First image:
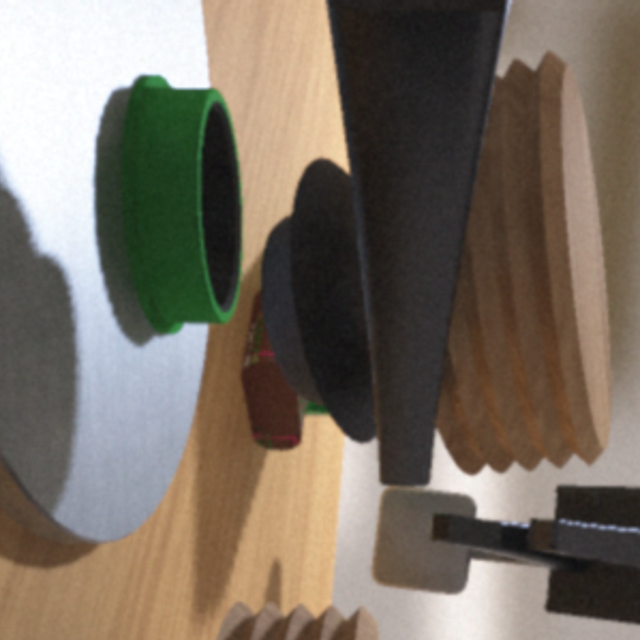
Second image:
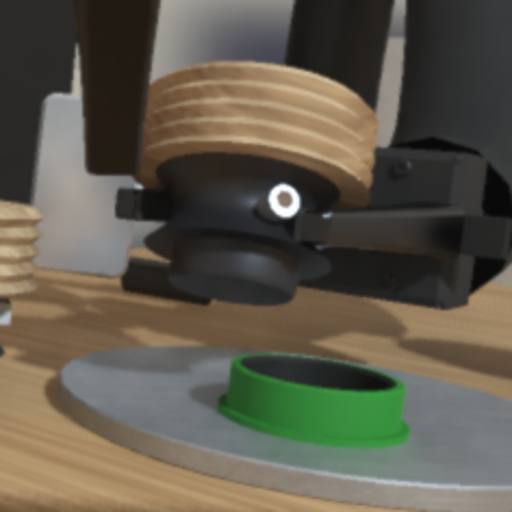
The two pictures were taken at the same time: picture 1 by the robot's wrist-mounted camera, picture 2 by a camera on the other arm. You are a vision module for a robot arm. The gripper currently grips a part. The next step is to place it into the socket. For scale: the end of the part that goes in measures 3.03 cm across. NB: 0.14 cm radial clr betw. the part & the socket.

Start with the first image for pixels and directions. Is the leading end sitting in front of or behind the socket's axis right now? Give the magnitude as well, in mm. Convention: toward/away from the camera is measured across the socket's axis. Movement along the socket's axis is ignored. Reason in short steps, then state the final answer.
The first image: leading end at (301, 312), socket at (223, 210)
The second image: leading end at (230, 290), socket at (317, 372)
Let g be the gap along the axis, d the offset away from the first image's camera, and s the offset downward in the first image
s ≈ 16.3 mm
In the first image it looks 12.0 mm out along the axis: 0.98 g + 0.2 d - 0.01 s = 12.0
In the second image it looks -21.9 mm across the axis (right is positive): 0.53 d - 0.85 s = -21.9
Solving: g = 15.5 mm, d = -15.2 mm
=> in front, 15.2 mm
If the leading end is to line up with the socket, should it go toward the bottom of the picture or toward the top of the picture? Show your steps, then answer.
Leading end at (301, 312), socket at (223, 210)
Gap along the axis ≈ 15.5 mm
Pushed straight in, it lands at (207, 310)
Its miss has a component of 100.2 px toward the bottom of the picture
Scale that way ≈ 6.15 px/mm
Offset = 100.2 / 6.15 = 16.3 mm
=> up
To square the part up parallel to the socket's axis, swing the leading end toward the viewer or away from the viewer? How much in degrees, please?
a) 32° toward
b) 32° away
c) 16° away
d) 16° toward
d
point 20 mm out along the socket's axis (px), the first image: (337, 212)
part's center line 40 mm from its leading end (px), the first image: (548, 273)
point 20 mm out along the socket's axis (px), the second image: (327, 285)
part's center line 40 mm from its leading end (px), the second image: (254, 133)
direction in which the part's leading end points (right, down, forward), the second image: [-0.18, 0.96, -0.23]
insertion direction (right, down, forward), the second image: [-0.10, 0.99, 0.09]
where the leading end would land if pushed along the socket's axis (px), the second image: (223, 355)
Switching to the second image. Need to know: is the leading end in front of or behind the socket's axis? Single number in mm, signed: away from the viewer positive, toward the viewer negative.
5.3
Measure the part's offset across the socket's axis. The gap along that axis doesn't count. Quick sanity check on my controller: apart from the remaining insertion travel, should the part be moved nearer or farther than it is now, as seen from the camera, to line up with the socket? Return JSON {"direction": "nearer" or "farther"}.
{"direction": "nearer"}
